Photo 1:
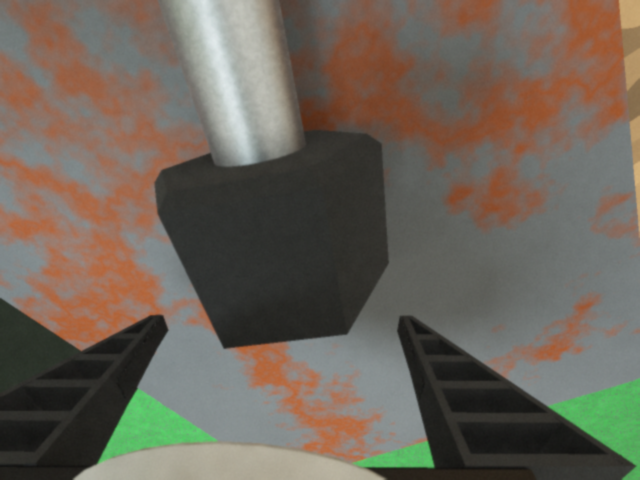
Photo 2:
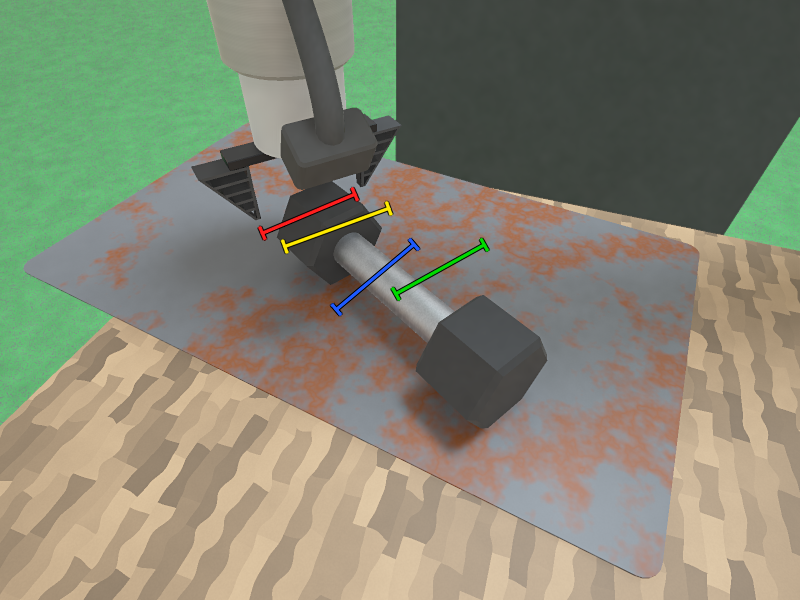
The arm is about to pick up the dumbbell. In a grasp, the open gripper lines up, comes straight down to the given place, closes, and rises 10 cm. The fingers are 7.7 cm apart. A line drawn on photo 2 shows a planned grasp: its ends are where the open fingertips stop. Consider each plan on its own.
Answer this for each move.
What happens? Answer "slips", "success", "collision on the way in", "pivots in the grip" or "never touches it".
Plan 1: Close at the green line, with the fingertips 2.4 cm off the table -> collision on the way in
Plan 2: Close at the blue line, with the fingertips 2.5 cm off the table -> pivots in the grip
